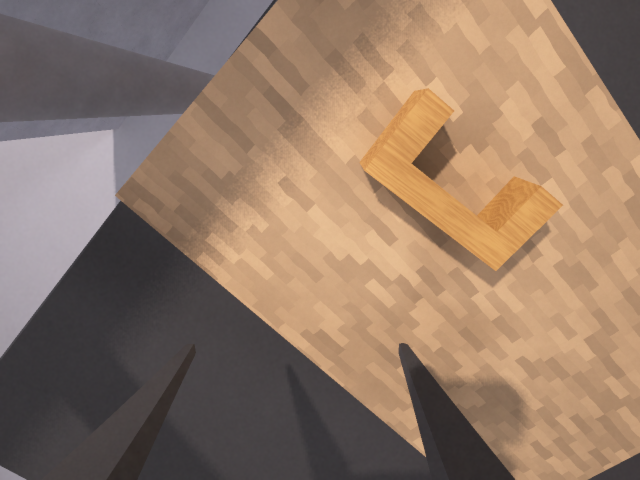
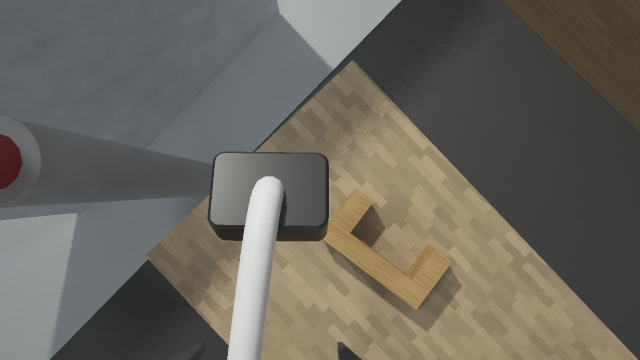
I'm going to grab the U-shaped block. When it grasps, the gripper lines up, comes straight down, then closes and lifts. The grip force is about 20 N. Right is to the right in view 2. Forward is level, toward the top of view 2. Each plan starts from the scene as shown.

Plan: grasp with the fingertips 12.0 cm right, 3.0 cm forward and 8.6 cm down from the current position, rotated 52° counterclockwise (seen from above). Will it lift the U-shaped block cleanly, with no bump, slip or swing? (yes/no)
yes

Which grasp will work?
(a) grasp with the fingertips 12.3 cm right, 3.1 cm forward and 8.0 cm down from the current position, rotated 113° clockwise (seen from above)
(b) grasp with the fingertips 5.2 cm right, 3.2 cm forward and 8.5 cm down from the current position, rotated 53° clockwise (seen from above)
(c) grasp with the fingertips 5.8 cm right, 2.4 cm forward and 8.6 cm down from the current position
(a)

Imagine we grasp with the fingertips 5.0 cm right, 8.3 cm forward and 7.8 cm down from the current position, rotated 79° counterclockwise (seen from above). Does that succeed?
No

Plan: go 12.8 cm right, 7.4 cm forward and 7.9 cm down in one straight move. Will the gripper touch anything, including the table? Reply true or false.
true

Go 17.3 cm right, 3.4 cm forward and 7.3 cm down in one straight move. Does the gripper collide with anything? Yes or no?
Yes

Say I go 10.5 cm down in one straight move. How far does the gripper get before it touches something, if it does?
About 9.6 cm

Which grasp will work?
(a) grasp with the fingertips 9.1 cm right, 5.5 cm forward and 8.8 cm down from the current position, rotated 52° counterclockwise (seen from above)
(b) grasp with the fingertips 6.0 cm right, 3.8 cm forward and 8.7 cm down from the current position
(a)

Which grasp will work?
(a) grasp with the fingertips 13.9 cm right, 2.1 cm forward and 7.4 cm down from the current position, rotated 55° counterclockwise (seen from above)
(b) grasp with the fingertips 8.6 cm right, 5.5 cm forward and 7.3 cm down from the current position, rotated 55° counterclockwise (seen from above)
(b)
